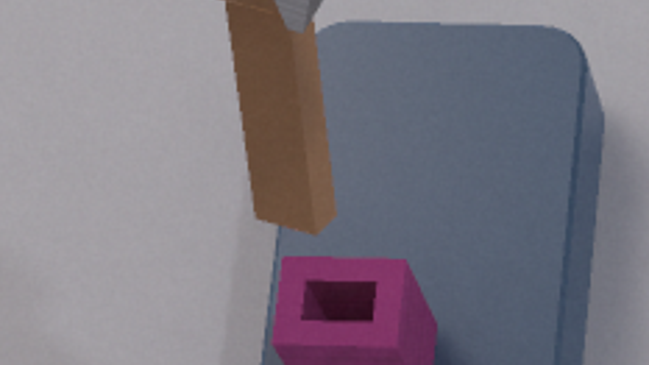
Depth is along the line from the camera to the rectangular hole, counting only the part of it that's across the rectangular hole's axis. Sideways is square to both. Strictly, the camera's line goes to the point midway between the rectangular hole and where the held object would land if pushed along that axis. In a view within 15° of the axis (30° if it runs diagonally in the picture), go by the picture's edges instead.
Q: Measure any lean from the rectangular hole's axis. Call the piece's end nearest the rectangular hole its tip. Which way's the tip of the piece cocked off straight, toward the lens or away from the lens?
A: Toward
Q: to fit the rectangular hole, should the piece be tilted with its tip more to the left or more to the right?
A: right
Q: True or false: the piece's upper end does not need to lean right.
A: true
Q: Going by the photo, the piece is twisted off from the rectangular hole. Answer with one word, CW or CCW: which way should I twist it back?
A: CCW
